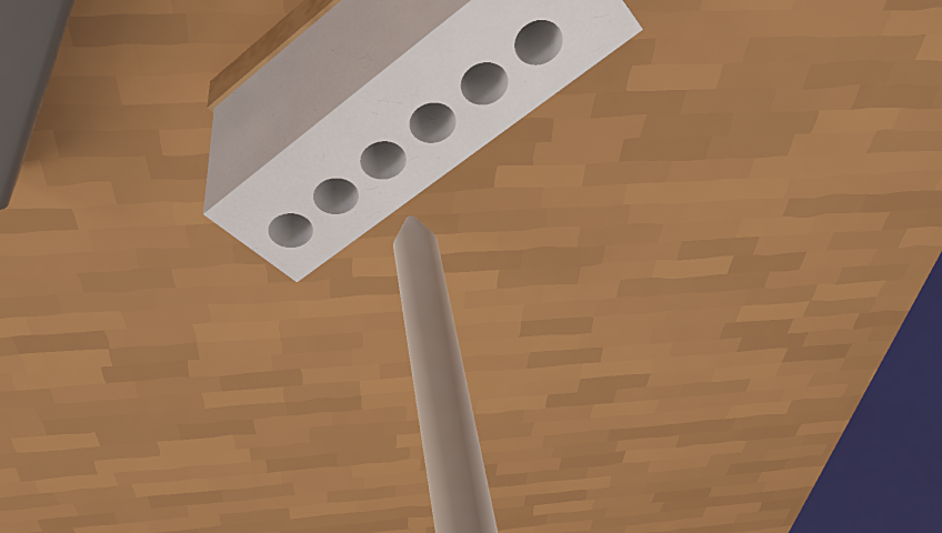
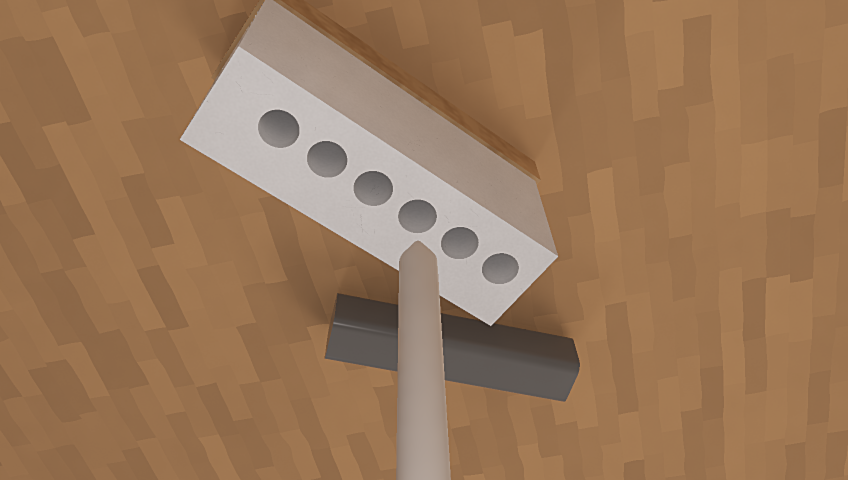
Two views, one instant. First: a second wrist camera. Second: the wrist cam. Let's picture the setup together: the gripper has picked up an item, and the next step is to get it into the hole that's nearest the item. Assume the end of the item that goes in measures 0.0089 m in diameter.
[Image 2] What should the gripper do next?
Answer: Shift the item 4 mm to the far side. Then push it straight in.
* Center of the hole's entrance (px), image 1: x=383, y=160
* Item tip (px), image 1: x=411, y=219
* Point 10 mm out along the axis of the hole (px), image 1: x=387, y=187
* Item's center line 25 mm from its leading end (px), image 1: x=425, y=303
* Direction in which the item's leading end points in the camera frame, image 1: [-0.16, -0.66, 0.74]
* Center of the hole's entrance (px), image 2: x=417, y=216
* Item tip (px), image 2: x=417, y=244
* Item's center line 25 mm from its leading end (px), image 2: x=419, y=306
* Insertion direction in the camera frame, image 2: [-0.02, -0.52, 0.85]
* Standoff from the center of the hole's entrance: 21 mm
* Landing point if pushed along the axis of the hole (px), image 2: x=416, y=203
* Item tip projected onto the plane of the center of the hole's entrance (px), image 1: x=400, y=162
